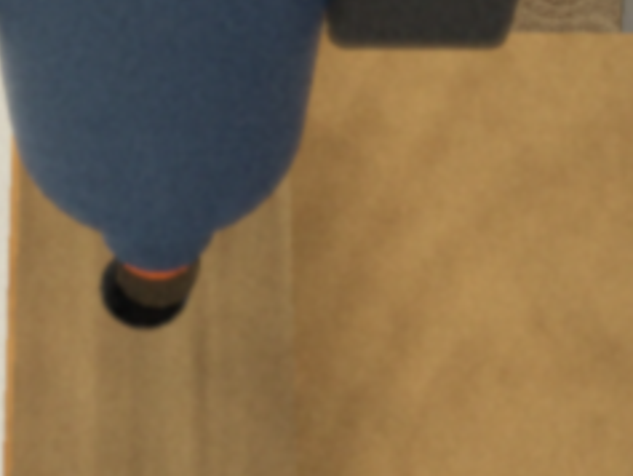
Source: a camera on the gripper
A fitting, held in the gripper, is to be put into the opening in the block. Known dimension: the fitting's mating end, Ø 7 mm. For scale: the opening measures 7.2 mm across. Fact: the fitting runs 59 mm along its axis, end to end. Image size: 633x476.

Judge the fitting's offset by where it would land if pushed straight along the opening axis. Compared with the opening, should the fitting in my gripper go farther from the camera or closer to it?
It should go farther from the camera.
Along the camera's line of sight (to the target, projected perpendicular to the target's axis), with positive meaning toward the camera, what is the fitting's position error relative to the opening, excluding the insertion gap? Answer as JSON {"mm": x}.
{"mm": 0.7}
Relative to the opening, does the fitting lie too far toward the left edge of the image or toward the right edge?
It lies too far toward the right edge.
